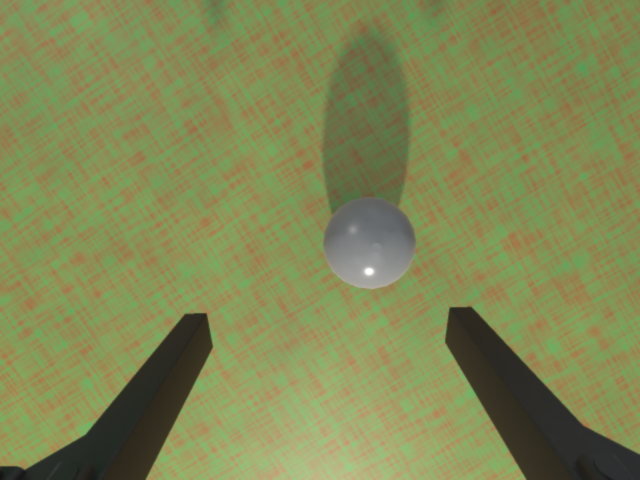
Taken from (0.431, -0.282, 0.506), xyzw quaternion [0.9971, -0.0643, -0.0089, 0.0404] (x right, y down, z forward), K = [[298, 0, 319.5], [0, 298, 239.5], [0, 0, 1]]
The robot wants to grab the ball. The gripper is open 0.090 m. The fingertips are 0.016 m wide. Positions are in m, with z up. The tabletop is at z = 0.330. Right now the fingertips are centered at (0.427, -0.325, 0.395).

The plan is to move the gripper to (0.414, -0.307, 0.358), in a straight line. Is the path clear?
No

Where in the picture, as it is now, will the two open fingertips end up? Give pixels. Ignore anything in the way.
(207, 270) and (387, 266)
